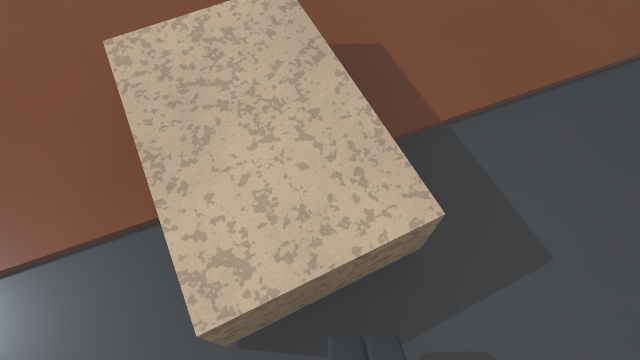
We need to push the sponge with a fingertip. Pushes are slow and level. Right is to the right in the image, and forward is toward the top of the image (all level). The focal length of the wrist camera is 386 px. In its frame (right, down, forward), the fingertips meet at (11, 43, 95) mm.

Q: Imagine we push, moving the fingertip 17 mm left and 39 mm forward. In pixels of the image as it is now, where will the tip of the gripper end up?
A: (297, 207)

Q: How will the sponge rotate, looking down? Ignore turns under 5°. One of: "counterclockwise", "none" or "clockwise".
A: none
